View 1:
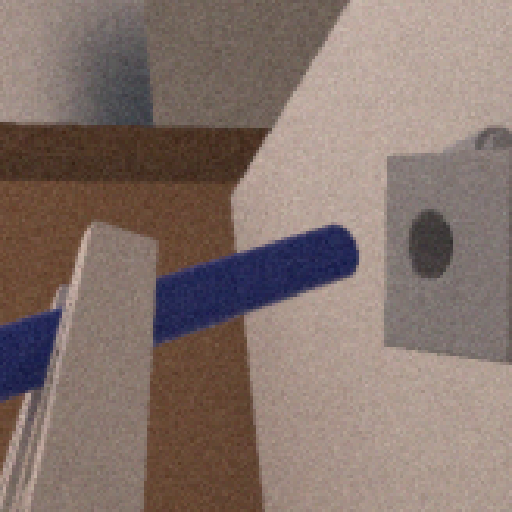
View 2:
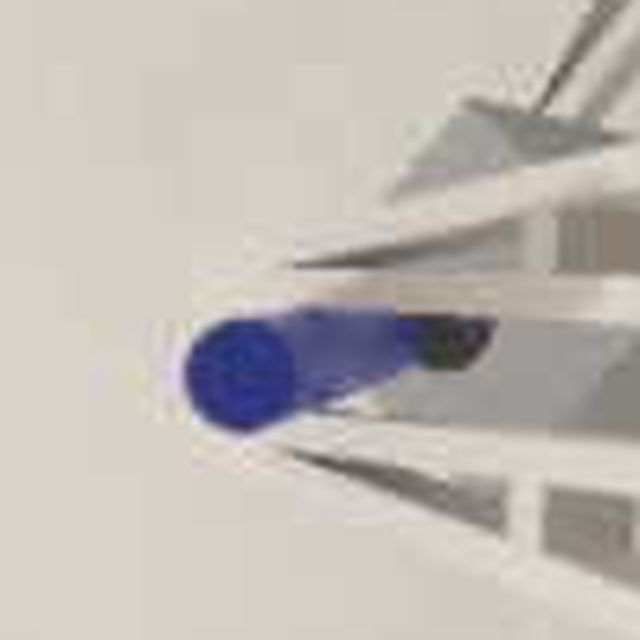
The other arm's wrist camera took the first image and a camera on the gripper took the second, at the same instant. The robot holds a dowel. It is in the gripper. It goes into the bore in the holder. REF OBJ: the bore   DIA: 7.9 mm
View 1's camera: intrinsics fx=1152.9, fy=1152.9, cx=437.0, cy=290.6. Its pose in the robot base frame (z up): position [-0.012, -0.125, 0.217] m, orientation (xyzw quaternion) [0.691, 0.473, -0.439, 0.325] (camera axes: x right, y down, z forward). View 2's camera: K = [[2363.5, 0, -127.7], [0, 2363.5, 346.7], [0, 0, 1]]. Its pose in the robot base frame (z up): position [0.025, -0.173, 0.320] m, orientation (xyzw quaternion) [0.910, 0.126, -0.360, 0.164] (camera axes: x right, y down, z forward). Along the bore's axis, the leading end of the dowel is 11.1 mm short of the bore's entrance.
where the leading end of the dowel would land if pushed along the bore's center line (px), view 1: [420, 250]
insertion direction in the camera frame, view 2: [0.58, 0.01, 0.81]

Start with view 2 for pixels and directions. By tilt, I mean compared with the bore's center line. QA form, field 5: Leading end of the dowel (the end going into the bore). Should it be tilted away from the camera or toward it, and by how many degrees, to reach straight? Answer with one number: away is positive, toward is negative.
-16°

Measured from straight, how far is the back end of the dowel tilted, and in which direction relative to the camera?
16°, toward the camera
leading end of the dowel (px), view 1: [340, 250]
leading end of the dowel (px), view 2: [377, 340]
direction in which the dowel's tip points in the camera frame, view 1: [0.65, -0.26, 0.72]
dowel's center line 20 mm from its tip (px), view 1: [194, 299]
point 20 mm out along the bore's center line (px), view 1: [278, 244]

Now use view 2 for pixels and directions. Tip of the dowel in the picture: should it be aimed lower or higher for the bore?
lower

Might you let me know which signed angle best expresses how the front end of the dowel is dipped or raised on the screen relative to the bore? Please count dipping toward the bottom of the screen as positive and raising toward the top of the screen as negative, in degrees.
-2°
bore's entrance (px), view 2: [444, 320]
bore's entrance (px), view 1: [429, 245]
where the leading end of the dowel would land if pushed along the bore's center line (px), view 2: [436, 341]
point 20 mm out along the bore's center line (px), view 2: [334, 316]
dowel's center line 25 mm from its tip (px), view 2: [323, 354]

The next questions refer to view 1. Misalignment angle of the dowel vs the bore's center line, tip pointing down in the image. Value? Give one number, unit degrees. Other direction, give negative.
-13

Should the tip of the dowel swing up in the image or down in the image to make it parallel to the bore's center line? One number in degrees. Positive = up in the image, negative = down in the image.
-13
